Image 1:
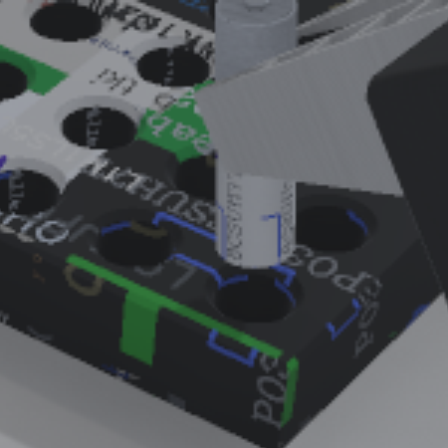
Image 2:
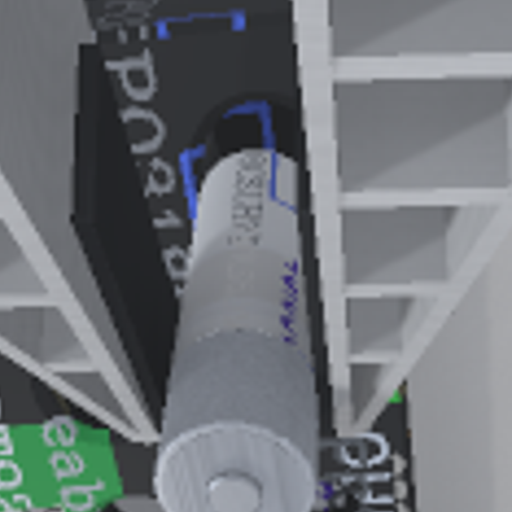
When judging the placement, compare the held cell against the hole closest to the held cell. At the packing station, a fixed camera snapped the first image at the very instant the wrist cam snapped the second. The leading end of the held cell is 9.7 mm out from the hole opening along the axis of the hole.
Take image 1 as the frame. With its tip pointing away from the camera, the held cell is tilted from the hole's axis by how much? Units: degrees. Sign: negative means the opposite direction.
-4

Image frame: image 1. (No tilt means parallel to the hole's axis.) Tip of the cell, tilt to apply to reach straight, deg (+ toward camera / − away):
-4°

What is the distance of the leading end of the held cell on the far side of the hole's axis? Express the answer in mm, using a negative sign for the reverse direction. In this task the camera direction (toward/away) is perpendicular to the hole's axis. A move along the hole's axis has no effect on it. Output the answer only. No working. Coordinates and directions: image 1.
0.5

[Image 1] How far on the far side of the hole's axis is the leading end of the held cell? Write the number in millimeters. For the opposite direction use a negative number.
0.5

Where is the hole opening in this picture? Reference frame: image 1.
(254, 291)

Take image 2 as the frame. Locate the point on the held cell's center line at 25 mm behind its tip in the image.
(249, 329)

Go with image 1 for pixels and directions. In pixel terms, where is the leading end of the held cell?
(255, 248)

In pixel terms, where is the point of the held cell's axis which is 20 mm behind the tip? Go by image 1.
(255, 154)

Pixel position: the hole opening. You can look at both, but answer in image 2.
(264, 171)

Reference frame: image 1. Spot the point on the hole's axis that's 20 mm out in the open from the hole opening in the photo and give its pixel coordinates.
(265, 205)

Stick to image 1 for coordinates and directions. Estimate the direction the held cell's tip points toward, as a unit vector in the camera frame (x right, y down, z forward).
[0.09, 0.74, 0.66]

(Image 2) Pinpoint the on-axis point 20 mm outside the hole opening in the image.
(255, 235)

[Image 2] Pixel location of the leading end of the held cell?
(260, 208)

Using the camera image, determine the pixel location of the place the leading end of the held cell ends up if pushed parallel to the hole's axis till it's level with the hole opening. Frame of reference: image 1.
(250, 289)

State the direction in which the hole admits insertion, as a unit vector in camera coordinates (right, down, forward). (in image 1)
[0.00, 0.69, 0.73]

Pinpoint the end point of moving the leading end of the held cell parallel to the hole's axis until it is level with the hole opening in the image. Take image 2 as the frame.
(264, 178)

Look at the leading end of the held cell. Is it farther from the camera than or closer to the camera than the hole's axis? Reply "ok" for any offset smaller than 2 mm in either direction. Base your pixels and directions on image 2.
ok

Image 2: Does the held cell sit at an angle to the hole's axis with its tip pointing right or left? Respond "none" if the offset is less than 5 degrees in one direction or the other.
none

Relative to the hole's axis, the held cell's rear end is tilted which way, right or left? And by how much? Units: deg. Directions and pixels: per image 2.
1 degree right
